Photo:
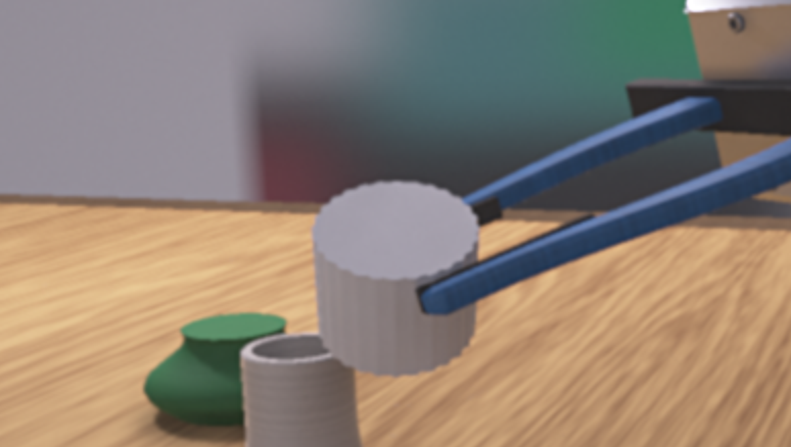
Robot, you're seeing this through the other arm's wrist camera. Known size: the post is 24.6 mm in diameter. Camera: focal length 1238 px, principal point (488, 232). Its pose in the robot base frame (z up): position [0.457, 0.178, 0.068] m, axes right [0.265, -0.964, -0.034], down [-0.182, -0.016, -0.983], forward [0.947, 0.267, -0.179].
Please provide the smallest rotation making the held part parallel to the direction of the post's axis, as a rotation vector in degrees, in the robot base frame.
[-10, 24, 0]

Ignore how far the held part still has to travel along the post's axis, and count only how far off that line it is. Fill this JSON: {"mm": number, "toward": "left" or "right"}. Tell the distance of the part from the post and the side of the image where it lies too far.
{"mm": 21, "toward": "right"}

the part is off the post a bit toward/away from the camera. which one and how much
toward, 20 mm

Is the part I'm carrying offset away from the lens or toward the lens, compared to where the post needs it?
It's offset toward the lens.

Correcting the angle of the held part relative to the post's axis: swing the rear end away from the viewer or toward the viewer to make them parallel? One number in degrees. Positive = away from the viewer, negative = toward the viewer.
26

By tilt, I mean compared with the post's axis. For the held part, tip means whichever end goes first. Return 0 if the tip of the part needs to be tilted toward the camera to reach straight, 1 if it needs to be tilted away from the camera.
0

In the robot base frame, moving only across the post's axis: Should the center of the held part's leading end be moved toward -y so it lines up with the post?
No

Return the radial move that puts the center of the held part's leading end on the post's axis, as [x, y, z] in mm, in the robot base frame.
[10.5, 27.3, 0.0]
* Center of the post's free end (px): (297, 346)
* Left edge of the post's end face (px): (243, 350)
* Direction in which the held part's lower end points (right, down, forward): [-0.03, 0.81, 0.59]
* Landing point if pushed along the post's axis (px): (399, 366)
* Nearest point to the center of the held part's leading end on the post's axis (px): (295, 306)
